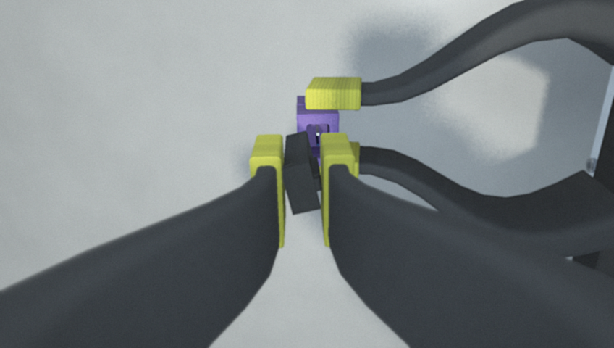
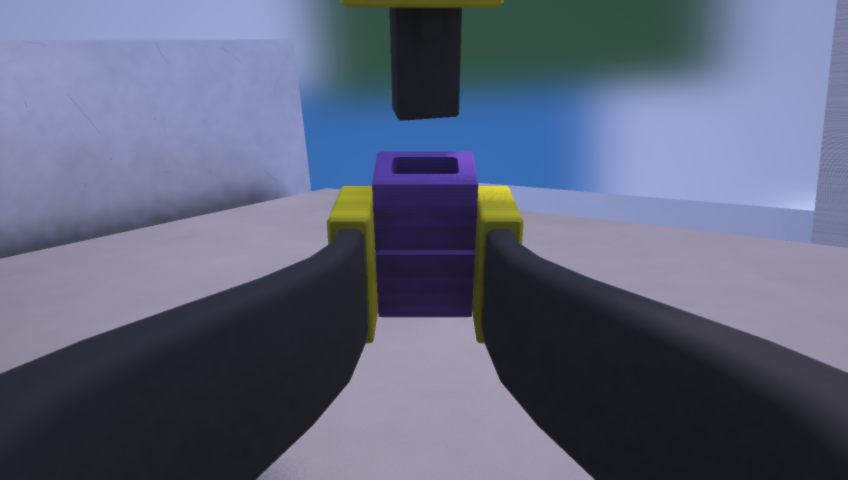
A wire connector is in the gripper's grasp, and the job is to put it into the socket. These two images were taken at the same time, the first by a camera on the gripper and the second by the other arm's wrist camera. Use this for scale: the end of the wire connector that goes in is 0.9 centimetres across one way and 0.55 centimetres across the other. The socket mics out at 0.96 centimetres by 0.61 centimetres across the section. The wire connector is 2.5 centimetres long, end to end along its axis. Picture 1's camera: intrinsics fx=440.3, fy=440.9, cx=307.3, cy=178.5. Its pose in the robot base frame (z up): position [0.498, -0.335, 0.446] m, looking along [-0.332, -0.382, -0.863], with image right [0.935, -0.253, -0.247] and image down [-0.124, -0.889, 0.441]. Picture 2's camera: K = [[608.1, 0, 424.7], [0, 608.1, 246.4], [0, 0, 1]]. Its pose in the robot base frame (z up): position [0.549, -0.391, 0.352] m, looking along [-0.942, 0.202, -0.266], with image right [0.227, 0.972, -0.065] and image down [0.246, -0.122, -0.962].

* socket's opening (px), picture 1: [318, 141]
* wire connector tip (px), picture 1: [300, 149]
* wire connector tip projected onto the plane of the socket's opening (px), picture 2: [425, 152]
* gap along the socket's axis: 6.1 mm
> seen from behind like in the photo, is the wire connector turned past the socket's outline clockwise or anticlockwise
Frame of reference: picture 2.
anticlockwise
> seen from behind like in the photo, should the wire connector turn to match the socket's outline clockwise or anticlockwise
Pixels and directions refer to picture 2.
clockwise
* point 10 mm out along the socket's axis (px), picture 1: [319, 154]
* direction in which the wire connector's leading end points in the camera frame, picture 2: [0.00, 0.86, 0.52]
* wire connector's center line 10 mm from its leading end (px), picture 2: [425, 42]
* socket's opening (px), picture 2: [425, 165]
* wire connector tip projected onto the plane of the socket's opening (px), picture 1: [300, 141]
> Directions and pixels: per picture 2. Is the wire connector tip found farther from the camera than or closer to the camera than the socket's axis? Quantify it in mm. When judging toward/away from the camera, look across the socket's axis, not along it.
4.8 mm farther
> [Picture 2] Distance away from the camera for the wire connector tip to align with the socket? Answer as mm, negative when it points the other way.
-4.8
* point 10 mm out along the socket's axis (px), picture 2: [425, 97]
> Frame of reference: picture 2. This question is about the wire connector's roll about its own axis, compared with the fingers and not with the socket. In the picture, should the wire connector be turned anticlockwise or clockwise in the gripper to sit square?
clockwise
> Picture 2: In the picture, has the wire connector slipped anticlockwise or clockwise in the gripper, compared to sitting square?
anticlockwise
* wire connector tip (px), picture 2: [425, 113]
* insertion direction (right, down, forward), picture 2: [0.00, 0.86, 0.52]
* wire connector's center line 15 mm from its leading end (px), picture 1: [300, 171]
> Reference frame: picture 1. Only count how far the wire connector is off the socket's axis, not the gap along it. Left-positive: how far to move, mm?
-4.8 mm
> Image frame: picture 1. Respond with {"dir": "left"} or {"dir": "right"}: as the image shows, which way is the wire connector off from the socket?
{"dir": "left"}
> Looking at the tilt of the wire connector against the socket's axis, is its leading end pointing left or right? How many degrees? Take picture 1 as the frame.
0.0 degrees
